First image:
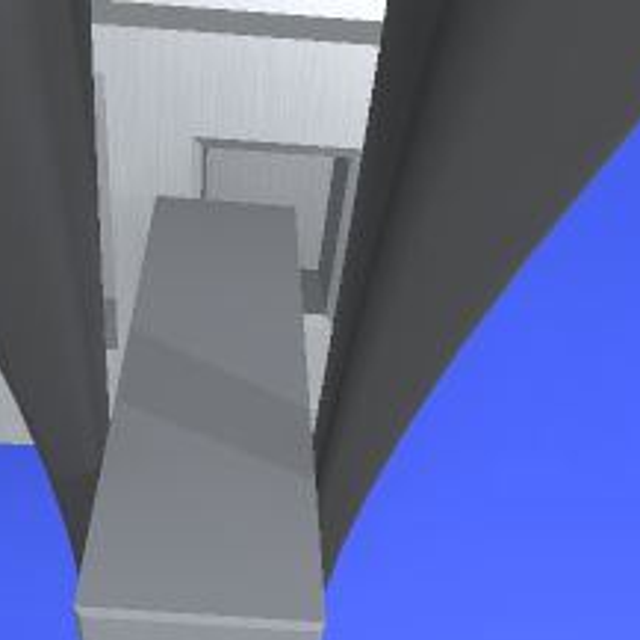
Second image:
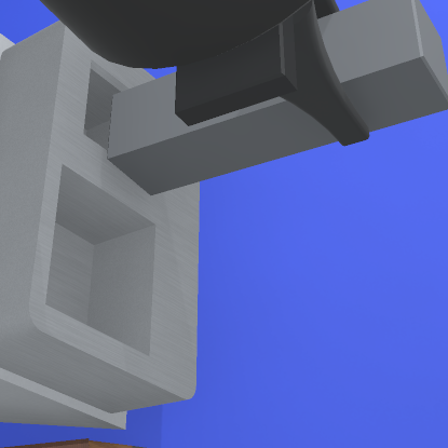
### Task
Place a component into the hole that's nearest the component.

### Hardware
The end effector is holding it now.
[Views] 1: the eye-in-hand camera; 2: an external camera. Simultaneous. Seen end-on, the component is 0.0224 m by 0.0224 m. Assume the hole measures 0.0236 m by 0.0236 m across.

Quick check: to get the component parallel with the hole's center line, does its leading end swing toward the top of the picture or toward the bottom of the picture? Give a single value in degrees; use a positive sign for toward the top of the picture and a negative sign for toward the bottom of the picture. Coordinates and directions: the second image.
-3.6
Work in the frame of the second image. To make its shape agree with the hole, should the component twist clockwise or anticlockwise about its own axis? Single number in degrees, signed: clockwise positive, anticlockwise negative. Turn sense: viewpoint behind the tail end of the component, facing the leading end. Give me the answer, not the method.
-0.5
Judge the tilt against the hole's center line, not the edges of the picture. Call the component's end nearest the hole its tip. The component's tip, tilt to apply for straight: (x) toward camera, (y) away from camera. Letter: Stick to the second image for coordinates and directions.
y
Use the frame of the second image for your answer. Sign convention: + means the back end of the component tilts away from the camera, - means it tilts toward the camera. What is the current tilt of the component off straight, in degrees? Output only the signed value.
+4.4
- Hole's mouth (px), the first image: (268, 240)
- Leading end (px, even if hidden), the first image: (221, 273)
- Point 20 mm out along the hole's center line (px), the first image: (270, 286)
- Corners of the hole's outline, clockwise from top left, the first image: (202, 149), (351, 160), (325, 318), (197, 309)
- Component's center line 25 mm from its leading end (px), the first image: (216, 351)
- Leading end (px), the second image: (130, 146)
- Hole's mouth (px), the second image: (117, 117)
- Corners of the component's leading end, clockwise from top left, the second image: (112, 98), (151, 134), (148, 193), (106, 158)
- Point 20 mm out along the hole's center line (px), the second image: (171, 94)
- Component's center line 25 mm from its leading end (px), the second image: (204, 121)
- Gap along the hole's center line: 1.3 mm
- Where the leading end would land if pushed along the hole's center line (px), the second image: (127, 147)
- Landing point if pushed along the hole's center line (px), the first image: (221, 270)
